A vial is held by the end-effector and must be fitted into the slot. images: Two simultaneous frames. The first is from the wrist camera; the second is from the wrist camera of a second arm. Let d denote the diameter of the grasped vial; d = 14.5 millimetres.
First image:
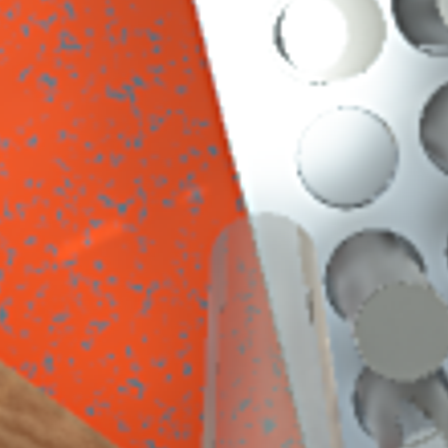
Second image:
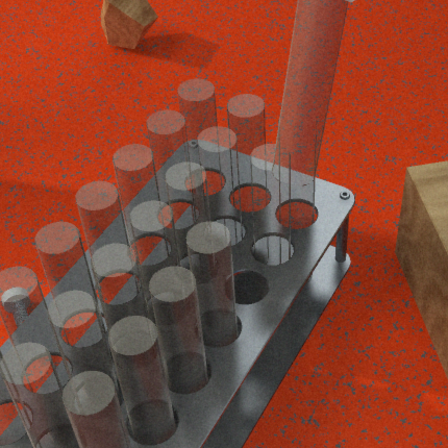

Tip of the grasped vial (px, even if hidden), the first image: (263, 260)
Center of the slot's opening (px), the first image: (347, 157)
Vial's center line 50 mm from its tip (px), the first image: (272, 433)
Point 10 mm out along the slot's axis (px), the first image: (351, 162)
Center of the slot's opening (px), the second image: (246, 286)
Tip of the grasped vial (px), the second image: (293, 175)
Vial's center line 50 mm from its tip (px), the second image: (317, 32)
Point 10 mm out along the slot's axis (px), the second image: (245, 269)
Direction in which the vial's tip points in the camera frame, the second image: [-0.14, 0.79, 0.60]
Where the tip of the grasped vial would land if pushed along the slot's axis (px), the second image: (292, 291)
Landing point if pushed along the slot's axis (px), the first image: (259, 212)

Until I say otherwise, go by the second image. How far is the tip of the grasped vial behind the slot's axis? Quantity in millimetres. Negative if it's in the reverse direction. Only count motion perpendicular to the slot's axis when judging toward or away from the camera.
-3

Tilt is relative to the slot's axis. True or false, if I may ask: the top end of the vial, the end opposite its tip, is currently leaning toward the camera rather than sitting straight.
False

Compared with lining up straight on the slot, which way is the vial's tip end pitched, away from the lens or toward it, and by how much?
Toward the lens, 10°

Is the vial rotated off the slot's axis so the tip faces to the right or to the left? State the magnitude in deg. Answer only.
Left, 8°

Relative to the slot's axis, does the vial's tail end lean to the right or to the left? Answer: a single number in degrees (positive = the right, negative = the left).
8
